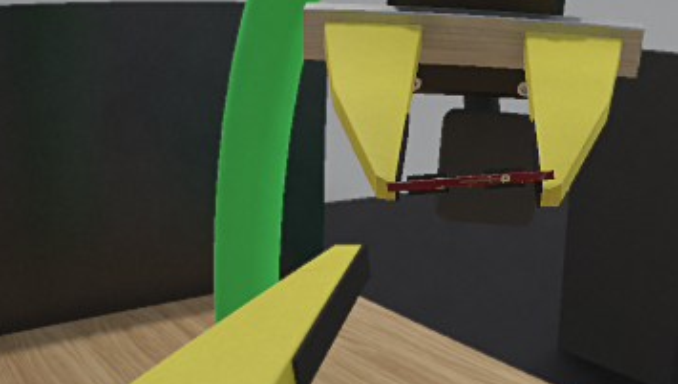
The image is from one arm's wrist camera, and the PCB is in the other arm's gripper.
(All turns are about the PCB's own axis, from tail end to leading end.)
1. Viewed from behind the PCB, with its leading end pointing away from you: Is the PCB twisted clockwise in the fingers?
yes
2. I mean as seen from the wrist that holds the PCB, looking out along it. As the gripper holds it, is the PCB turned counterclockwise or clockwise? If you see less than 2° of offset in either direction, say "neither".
clockwise
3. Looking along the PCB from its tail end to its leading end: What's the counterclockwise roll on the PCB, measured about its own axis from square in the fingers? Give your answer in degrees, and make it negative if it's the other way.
-7
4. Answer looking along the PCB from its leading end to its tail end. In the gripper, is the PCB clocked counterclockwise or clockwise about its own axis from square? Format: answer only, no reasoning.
counterclockwise
